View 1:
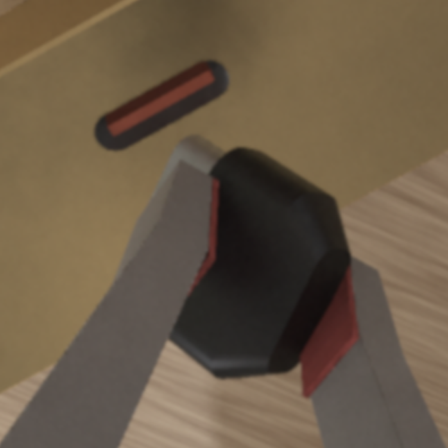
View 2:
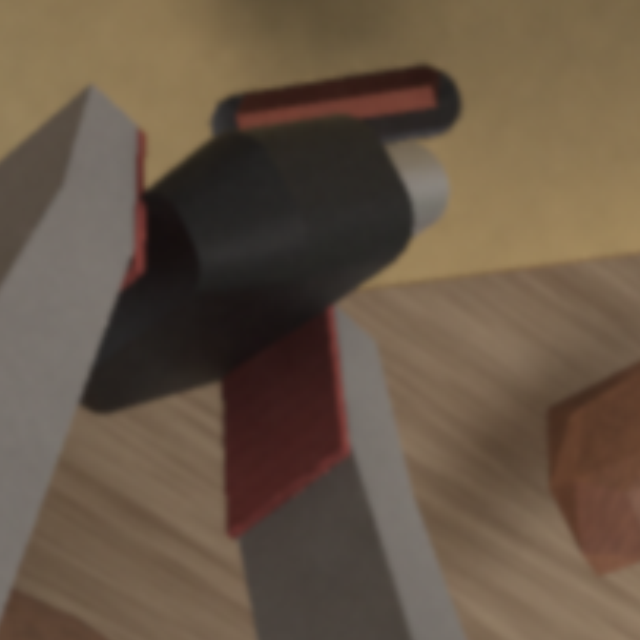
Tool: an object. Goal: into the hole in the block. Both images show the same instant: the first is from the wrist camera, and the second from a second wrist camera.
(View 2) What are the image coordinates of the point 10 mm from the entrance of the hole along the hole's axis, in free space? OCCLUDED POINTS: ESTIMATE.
(321, 163)
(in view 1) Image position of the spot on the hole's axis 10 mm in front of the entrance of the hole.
(170, 138)
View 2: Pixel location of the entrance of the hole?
(334, 114)
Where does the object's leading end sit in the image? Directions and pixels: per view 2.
(346, 235)
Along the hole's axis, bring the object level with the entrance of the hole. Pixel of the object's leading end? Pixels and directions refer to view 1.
(141, 119)
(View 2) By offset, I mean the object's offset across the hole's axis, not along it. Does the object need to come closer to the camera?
No.
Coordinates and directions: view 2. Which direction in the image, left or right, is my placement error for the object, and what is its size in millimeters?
Right, 3.3 mm
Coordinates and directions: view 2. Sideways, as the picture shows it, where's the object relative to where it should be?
Too far right
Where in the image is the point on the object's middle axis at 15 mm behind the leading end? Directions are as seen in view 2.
(224, 262)
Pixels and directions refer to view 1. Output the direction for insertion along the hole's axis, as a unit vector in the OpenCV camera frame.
[-0.19, -0.46, 0.87]
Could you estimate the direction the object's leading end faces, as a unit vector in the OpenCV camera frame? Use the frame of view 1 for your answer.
[-0.70, -0.42, 0.58]
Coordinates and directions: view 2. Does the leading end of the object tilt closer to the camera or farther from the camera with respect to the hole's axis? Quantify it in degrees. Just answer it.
9 degrees farther
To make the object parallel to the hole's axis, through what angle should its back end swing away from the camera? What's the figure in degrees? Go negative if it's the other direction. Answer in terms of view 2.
9
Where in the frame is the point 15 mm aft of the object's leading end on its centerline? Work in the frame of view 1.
(238, 260)
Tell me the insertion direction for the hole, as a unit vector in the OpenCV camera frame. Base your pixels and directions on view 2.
[0.17, -0.36, 0.92]
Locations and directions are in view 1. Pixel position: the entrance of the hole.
(161, 106)
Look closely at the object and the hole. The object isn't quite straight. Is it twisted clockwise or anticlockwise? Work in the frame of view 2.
anticlockwise
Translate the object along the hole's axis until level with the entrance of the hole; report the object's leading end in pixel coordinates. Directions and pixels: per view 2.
(374, 105)
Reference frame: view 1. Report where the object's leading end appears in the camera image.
(161, 206)
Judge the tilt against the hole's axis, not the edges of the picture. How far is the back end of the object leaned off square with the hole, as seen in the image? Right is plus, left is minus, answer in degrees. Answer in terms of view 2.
-33°
